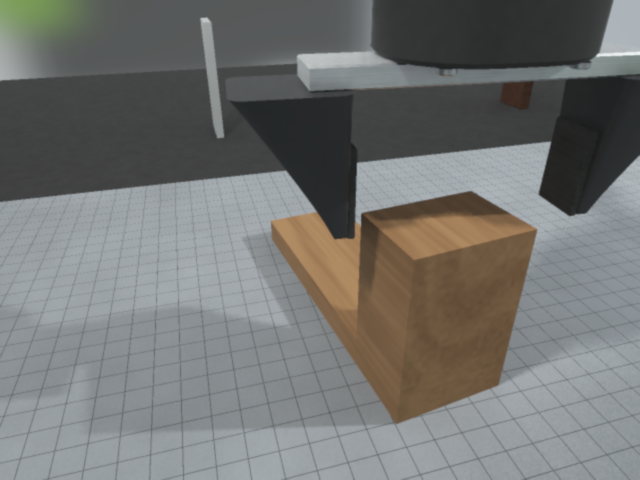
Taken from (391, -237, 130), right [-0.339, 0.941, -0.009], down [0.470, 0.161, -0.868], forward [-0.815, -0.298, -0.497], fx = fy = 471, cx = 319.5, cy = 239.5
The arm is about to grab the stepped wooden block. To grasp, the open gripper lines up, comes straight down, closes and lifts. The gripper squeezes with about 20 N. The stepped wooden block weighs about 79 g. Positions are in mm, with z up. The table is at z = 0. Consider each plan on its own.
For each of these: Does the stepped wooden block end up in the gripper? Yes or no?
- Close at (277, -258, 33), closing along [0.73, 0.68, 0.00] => Yes
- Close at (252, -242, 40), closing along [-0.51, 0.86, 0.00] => Yes
